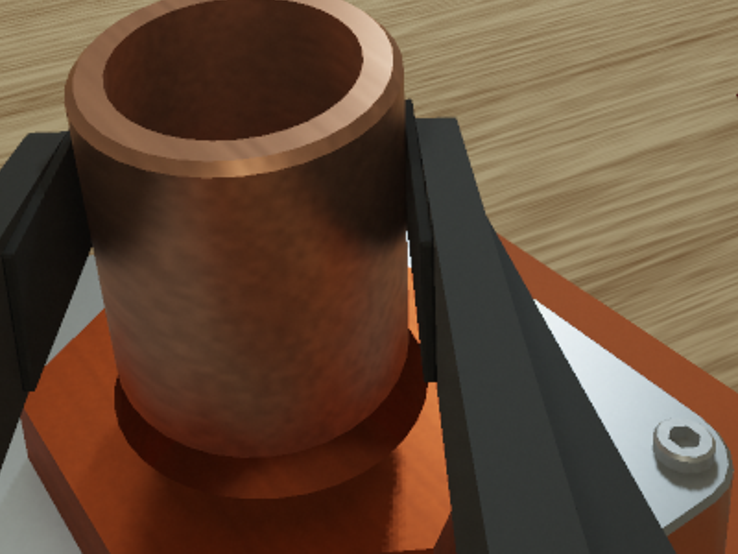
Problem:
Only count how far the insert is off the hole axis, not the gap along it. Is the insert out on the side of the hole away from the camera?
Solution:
No

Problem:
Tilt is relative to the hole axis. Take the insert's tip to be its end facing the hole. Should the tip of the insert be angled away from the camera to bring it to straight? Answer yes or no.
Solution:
no

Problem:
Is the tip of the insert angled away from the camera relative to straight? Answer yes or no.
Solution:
yes

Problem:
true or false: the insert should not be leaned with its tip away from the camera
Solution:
true
